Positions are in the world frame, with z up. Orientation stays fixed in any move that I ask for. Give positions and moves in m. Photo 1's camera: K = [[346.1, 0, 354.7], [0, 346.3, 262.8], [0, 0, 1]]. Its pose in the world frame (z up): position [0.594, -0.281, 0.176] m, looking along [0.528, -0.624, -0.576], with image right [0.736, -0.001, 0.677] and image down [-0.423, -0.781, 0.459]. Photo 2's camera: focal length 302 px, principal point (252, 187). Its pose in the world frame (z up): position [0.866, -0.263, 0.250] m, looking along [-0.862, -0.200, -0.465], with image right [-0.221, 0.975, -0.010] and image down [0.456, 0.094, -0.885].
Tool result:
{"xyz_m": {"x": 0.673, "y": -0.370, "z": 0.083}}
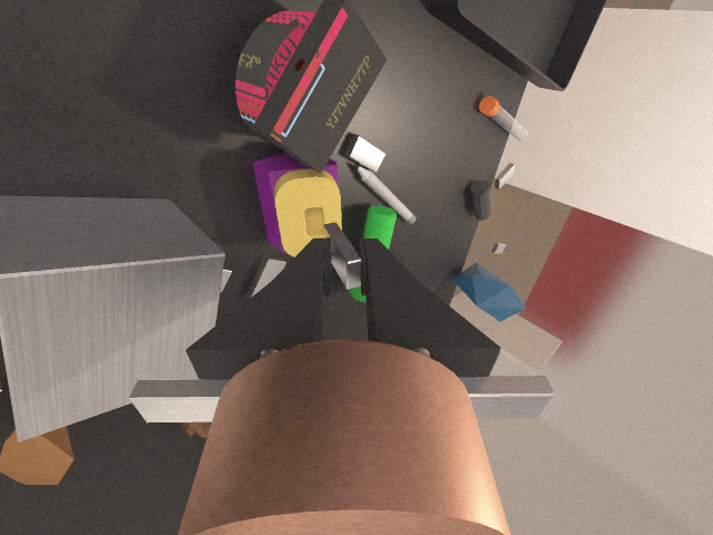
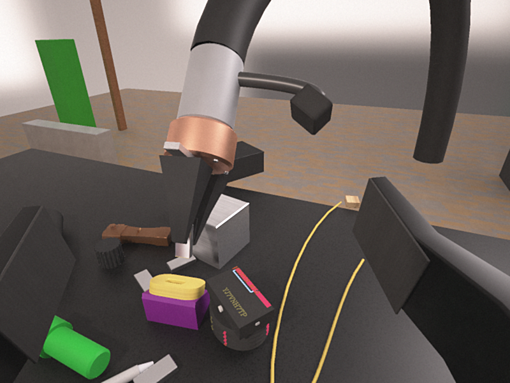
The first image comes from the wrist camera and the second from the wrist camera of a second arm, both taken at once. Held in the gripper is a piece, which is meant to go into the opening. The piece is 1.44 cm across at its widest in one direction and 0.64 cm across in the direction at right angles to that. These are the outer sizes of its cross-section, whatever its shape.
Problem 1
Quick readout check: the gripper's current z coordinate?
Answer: 0.083 m
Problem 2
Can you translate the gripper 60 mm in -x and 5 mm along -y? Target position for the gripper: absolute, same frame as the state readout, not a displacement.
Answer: {"x": 0.613, "y": -0.375, "z": 0.083}
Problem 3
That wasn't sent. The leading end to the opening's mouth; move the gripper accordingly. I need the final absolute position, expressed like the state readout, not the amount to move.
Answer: {"x": 0.681, "y": -0.377, "z": 0.060}
